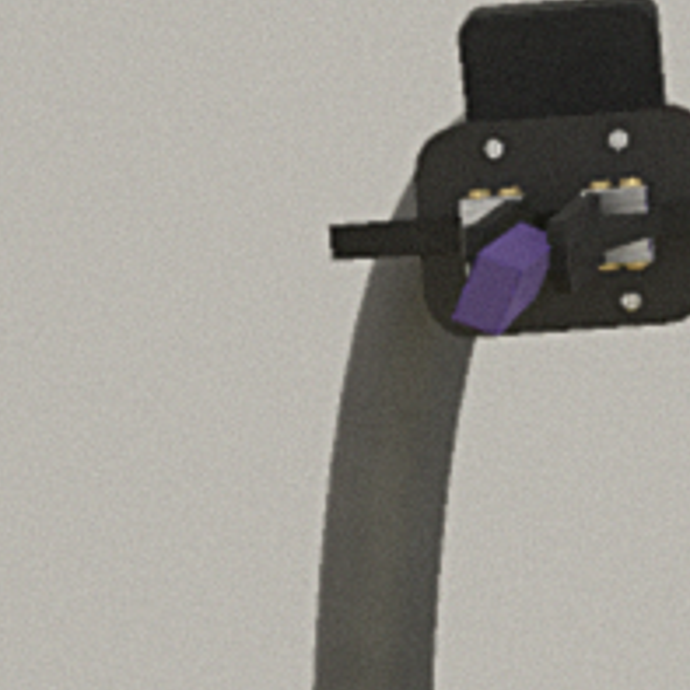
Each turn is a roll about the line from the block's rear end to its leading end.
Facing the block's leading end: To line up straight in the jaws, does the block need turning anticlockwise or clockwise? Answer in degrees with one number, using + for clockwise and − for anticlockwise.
-27
